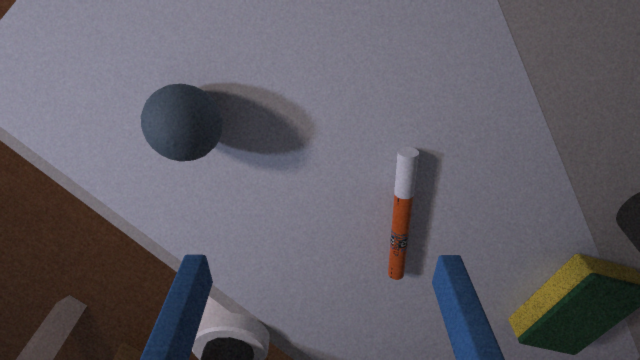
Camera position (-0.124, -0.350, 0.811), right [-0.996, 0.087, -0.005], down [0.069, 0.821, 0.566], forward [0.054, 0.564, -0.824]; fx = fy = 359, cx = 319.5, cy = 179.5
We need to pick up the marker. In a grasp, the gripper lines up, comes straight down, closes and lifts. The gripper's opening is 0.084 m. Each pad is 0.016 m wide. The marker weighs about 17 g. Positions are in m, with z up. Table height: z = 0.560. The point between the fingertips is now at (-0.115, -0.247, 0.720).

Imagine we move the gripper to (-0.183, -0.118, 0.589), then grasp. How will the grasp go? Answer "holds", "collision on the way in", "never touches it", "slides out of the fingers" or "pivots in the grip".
never touches it
